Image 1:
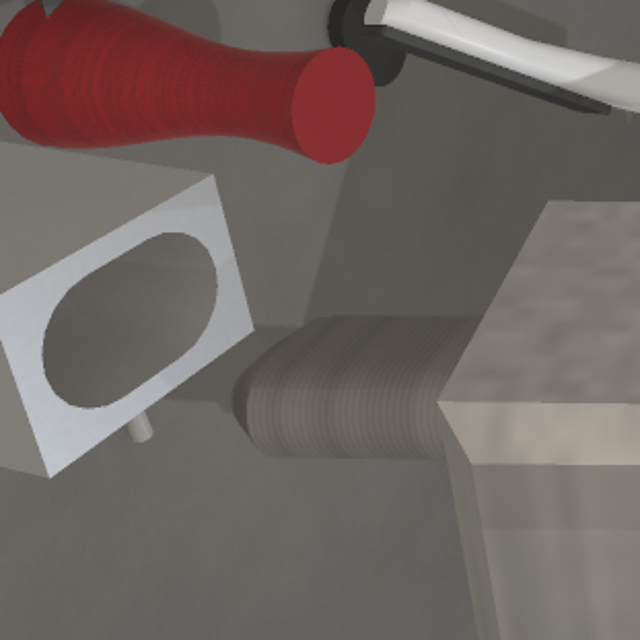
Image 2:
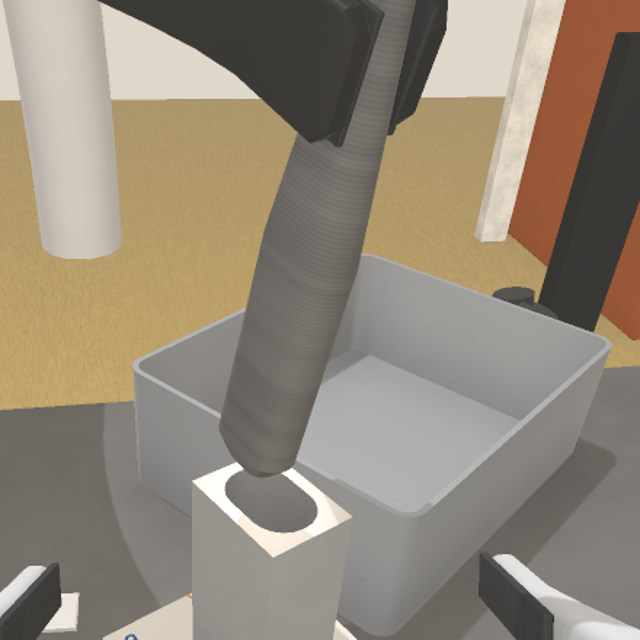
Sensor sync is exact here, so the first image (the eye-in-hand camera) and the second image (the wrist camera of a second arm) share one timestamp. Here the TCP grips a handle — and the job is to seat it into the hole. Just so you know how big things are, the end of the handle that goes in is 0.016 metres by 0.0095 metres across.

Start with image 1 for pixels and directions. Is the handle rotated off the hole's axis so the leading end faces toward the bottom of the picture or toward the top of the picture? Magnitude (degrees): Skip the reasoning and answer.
down, 9.6 degrees

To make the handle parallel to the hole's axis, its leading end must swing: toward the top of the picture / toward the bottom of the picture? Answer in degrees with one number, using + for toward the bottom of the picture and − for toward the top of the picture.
-9.6

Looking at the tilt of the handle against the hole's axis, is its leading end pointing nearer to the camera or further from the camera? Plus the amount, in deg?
nearer, 2.5 degrees

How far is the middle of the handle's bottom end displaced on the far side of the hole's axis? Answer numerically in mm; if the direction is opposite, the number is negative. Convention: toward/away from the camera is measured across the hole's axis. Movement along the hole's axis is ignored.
4.9
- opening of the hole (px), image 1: (136, 317)
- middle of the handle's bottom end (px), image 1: (264, 384)
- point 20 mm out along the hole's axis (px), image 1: (306, 351)
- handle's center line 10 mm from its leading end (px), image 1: (357, 385)
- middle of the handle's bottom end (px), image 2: (251, 459)
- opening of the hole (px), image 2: (270, 498)
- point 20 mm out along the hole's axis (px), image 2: (277, 410)
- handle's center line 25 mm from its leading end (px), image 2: (285, 339)
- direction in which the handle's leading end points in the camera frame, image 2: [-0.20, 0.73, 0.65]
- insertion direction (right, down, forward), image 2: [-0.04, 0.79, 0.62]
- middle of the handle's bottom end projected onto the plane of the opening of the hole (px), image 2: (248, 513)
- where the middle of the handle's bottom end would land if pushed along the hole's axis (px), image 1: (161, 363)

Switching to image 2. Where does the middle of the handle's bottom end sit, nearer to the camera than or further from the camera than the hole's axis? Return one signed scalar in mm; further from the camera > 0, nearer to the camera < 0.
-4.8

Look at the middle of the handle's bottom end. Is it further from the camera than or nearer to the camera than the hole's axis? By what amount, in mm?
nearer, 4.8 mm
